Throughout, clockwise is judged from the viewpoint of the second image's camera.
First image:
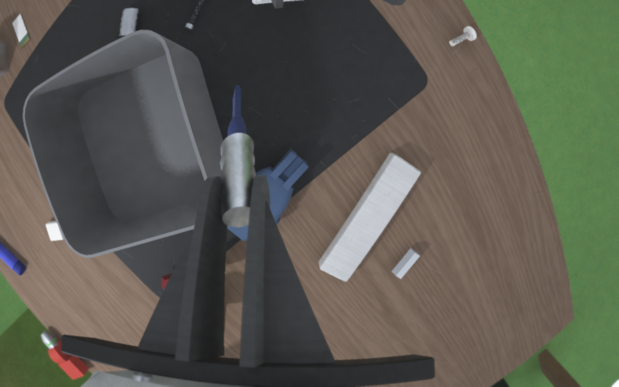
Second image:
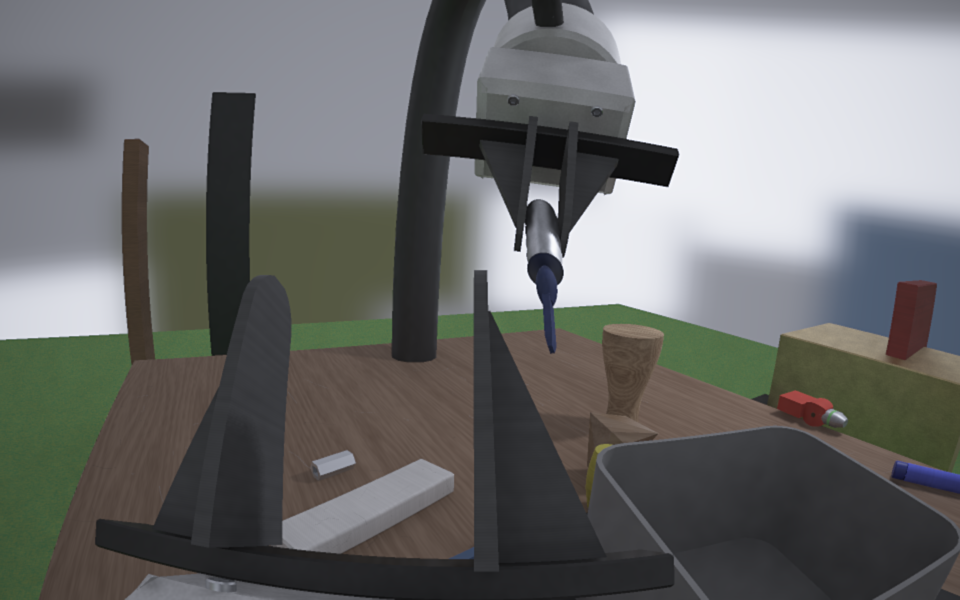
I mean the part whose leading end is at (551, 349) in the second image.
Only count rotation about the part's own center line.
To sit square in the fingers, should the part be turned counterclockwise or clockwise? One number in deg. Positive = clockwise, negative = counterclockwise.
19
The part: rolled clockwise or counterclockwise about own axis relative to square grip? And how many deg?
Counterclockwise, 19°
